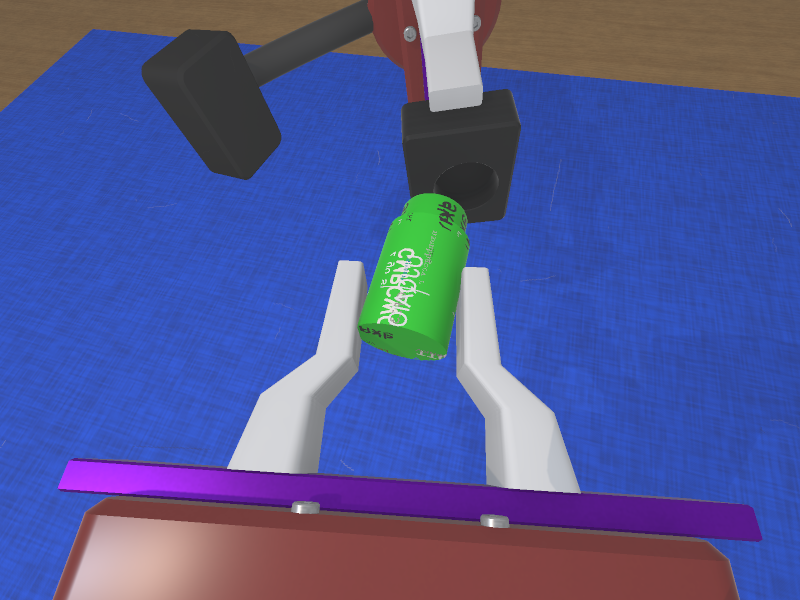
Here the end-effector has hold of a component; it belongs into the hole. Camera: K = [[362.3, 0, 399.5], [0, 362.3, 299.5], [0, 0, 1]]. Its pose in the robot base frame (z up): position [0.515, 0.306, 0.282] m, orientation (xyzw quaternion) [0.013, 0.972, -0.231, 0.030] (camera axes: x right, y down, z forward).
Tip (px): [435, 215]
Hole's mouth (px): [465, 188]
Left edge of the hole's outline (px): [433, 194]
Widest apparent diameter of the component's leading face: 62 px
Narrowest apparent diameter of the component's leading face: 39 px
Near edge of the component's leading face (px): [431, 193]
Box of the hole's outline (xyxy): [433, 163, 498, 210]
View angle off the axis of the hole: 46°
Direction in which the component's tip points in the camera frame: [0.25, -0.88, 0.41]
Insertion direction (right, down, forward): [-0.02, -0.88, 0.47]
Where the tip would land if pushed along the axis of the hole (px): [431, 169]

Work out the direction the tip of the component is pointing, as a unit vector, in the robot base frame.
[-0.27, -0.96, 0.01]

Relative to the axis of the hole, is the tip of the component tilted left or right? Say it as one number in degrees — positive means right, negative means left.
+16

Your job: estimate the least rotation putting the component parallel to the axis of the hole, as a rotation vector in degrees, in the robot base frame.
[2, 0, 16]

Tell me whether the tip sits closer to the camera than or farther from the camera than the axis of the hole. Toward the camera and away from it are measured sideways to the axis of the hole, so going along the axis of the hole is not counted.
Closer

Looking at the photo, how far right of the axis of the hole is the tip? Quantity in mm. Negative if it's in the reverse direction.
-10.5
